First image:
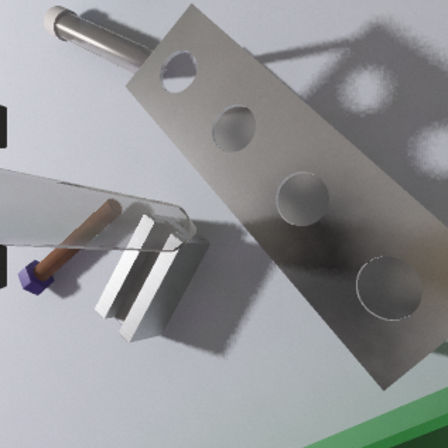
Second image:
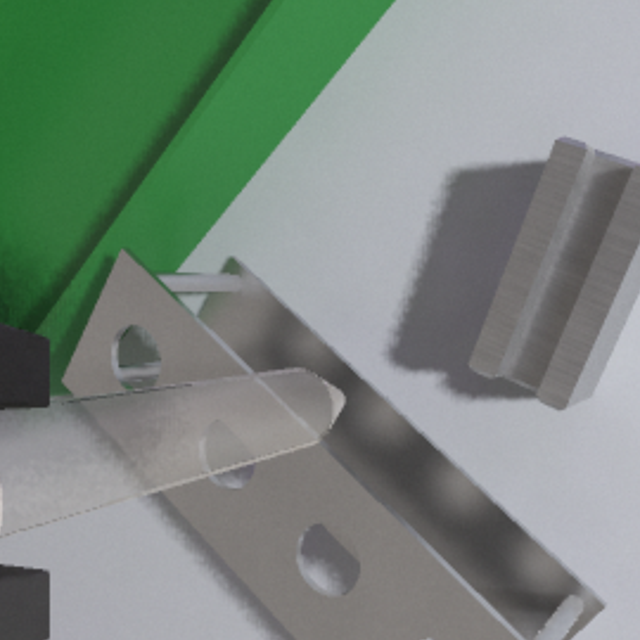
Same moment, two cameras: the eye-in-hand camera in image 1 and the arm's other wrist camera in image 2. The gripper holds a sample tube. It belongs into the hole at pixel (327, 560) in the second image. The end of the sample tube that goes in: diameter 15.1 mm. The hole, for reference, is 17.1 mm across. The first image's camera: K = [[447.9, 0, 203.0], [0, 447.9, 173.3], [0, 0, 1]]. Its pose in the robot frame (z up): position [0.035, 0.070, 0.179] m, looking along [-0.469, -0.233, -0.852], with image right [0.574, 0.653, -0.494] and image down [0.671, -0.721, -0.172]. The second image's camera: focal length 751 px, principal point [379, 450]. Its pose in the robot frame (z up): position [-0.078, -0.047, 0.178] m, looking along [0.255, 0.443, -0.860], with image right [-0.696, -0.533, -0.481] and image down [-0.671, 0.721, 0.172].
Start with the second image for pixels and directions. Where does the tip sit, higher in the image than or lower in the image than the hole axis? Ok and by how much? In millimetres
Higher, 31.2 mm
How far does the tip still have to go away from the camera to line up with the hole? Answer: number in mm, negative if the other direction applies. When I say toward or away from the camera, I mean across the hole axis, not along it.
21.3
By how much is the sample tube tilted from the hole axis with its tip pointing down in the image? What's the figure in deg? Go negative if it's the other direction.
0
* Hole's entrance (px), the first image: [233, 128]
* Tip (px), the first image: [191, 230]
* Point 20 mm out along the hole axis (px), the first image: [205, 111]
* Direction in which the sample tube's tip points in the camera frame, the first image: [0.49, 0.17, 0.85]
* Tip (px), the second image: [337, 399]
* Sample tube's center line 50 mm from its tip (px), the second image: [158, 438]
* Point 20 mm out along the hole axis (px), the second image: [273, 589]
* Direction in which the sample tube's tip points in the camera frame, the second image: [0.48, -0.17, 0.86]
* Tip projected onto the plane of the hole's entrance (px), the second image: [350, 396]
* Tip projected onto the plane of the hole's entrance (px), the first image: [199, 231]
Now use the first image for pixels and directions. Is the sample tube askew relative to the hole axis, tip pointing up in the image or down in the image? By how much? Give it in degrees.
0 degrees
